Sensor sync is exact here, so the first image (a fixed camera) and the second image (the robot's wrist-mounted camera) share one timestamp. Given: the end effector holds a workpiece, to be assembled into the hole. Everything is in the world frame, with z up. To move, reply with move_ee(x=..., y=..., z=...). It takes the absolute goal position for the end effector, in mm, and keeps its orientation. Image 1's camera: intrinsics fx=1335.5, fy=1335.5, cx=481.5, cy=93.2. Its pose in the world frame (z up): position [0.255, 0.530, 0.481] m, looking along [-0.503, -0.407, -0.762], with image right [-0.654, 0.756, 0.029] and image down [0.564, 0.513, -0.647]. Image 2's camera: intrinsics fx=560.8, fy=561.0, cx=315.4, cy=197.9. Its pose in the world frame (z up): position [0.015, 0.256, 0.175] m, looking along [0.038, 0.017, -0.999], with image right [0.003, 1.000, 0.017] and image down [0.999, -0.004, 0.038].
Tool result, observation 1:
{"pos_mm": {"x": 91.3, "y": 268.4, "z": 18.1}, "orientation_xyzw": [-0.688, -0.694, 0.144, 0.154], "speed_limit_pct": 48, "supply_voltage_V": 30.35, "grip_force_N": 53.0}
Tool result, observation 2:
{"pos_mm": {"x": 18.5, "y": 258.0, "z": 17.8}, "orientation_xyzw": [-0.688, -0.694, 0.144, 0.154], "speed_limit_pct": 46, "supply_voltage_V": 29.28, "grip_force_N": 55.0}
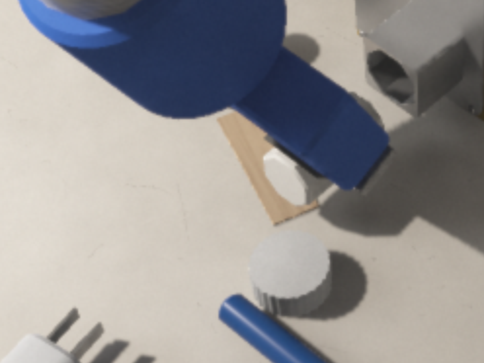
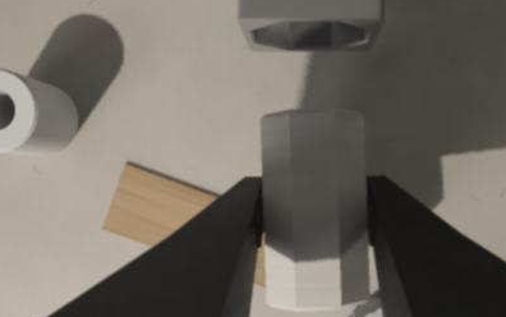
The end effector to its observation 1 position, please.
move_ee(x=91.3, y=268.4, z=18.1)

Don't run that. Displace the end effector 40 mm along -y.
move_ee(x=18.5, y=218.0, z=17.8)
